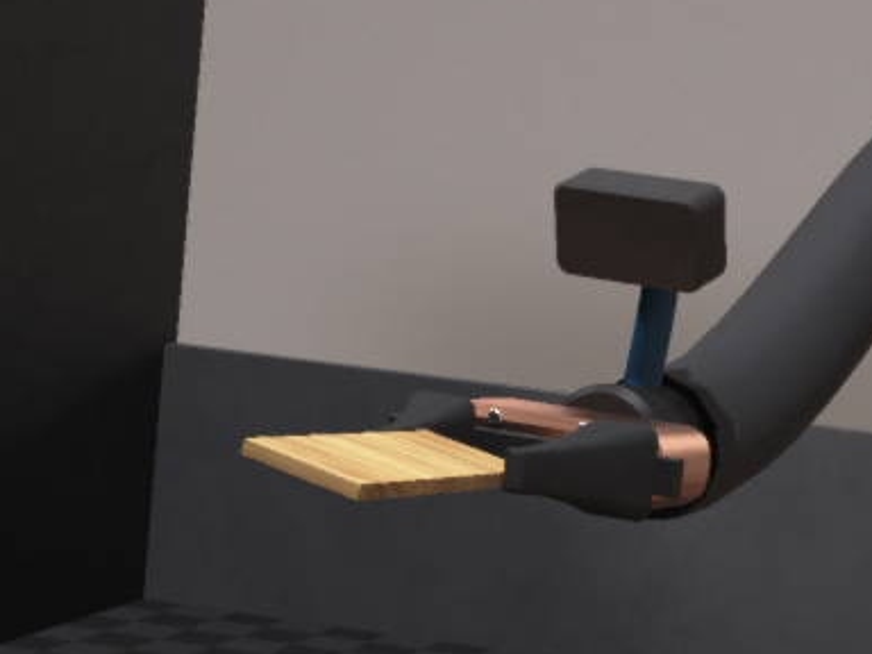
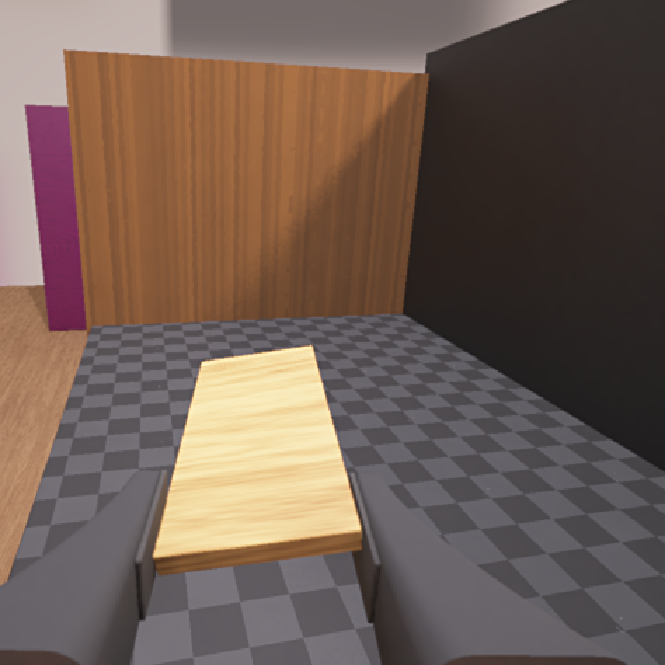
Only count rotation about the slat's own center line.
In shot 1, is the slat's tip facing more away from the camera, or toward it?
toward

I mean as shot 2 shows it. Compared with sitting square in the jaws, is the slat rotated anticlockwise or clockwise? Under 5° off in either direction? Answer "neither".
anticlockwise

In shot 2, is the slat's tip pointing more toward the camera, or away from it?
away
